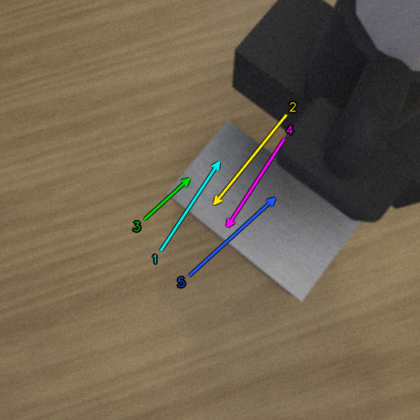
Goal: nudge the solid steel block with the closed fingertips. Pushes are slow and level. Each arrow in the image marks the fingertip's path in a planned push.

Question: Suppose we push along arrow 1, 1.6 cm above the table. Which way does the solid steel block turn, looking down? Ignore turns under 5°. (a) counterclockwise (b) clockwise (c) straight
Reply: b
